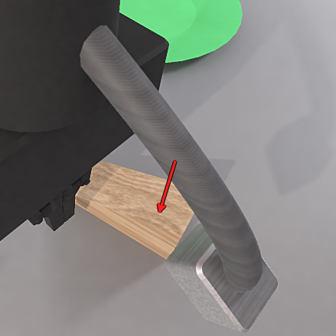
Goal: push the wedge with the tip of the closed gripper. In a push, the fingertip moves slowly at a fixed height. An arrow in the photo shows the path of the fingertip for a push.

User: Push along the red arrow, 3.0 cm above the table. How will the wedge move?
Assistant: It slides, and turns clockwise by about 30° (seen from above).
